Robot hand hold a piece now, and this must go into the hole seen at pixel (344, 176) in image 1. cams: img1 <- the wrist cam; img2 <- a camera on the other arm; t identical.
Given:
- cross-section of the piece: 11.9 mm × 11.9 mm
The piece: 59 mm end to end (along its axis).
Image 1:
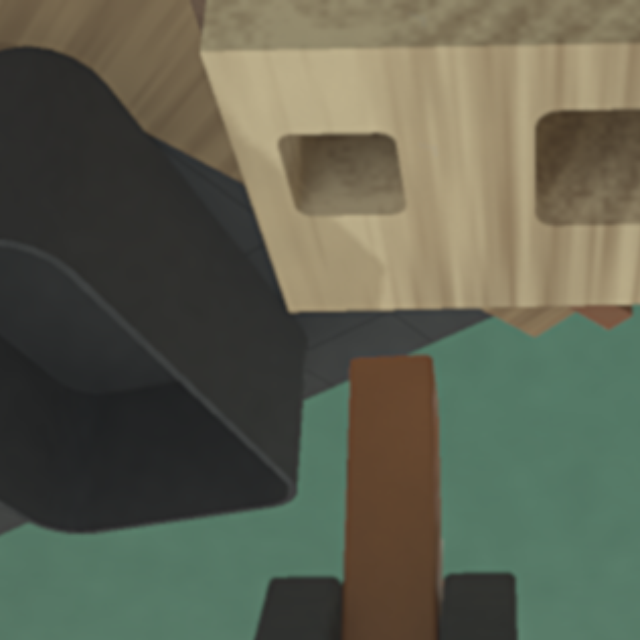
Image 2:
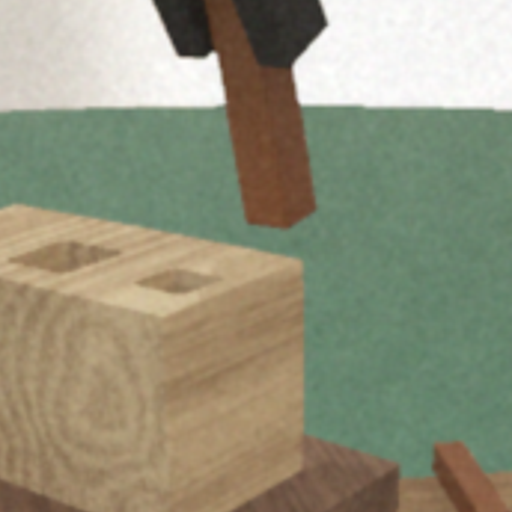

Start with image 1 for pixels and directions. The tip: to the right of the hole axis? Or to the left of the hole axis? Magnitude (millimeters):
8 mm right
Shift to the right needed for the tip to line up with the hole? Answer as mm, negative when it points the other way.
-8
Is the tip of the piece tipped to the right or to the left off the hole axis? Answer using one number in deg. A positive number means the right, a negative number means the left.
-1
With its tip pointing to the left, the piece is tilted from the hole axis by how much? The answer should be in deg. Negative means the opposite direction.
1
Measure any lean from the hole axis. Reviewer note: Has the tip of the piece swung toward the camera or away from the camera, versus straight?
The tip has swung 10° away from the camera.
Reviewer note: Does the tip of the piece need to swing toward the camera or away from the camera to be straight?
The tip needs to swing 10° toward the camera.
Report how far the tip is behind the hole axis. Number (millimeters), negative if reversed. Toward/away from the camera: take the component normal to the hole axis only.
37
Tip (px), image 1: (395, 380)
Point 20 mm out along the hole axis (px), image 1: (335, 318)
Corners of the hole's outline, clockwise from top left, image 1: (273, 134), (394, 132), (407, 214), (297, 216)
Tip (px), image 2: (281, 218)
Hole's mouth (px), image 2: (177, 281)
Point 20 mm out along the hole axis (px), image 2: (173, 184)
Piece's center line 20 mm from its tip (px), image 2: (267, 132)
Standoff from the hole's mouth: 5 mm
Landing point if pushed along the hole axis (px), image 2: (282, 237)
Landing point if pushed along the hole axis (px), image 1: (396, 354)
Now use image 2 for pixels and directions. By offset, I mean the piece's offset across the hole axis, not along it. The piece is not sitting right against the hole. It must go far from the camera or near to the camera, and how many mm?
Near to the camera, by 30 mm.
